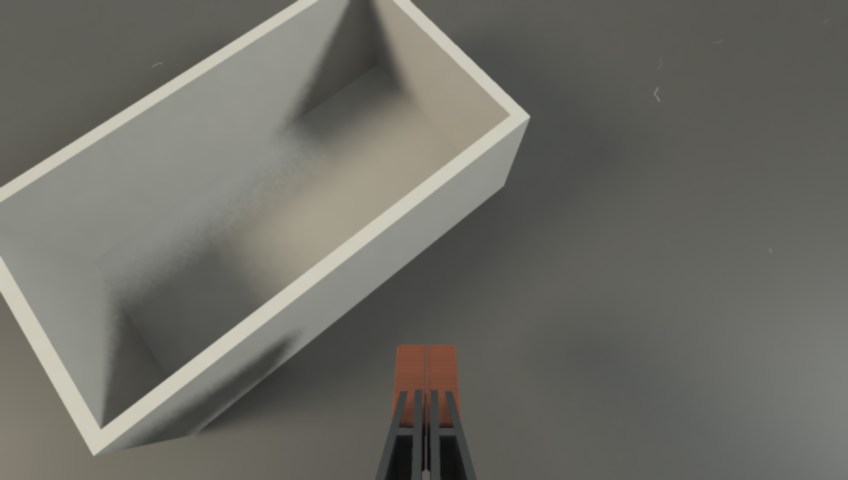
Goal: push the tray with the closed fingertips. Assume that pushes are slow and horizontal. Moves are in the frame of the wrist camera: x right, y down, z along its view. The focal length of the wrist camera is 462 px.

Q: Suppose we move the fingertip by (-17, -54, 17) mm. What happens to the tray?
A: It slides, and turns counterclockwise by about 20° (seen from above).

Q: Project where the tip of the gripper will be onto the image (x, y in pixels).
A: (369, 167)

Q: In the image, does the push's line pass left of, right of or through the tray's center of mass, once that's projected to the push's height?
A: Right of it
